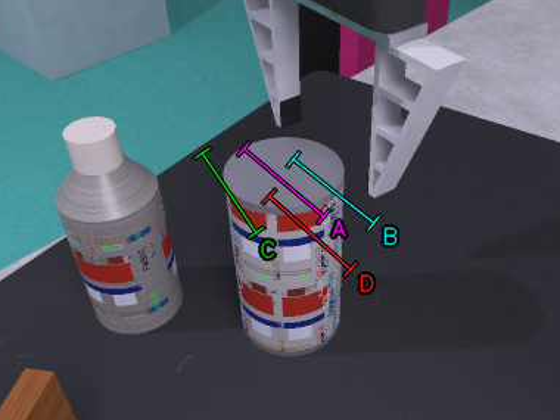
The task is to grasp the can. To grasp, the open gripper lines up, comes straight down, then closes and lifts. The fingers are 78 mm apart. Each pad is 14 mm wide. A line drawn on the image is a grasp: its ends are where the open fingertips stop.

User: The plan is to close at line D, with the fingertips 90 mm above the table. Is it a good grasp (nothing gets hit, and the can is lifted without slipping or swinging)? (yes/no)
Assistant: no
